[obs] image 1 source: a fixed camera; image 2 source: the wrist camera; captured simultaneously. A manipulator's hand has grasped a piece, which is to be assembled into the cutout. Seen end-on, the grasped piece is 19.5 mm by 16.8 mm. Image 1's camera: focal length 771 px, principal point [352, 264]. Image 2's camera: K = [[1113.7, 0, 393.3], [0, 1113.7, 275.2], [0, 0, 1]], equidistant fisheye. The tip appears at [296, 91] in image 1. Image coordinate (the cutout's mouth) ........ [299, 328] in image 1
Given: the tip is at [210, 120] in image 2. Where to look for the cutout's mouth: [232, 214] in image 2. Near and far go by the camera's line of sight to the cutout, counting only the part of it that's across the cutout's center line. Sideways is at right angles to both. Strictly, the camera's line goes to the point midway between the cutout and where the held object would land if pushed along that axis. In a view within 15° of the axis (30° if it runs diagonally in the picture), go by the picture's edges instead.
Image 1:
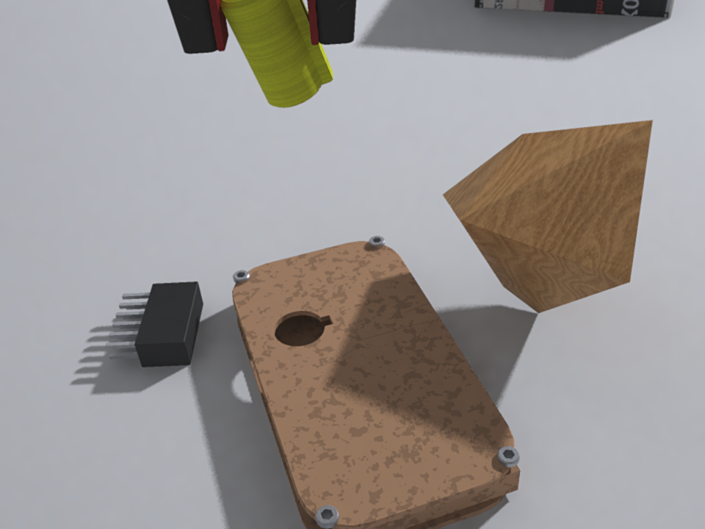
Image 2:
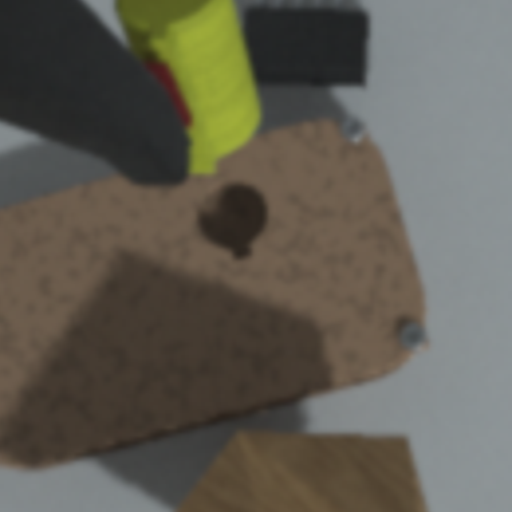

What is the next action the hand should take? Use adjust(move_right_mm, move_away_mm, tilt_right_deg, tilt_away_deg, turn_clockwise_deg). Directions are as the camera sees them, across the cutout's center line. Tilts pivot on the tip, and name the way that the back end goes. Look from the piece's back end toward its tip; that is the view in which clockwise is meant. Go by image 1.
adjust(-8.2, -7.3, 17, 2, -17)
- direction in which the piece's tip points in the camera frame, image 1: [0.34, 0.68, 0.65]
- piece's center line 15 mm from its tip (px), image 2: [192, 61]
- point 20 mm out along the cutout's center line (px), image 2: [219, 189]
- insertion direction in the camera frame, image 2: [0.00, 0.22, 0.97]
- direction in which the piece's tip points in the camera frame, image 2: [0.06, 0.49, 0.87]
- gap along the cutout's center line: 81.8 mm
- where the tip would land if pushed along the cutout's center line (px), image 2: [264, 245]
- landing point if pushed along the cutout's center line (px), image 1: [321, 310]
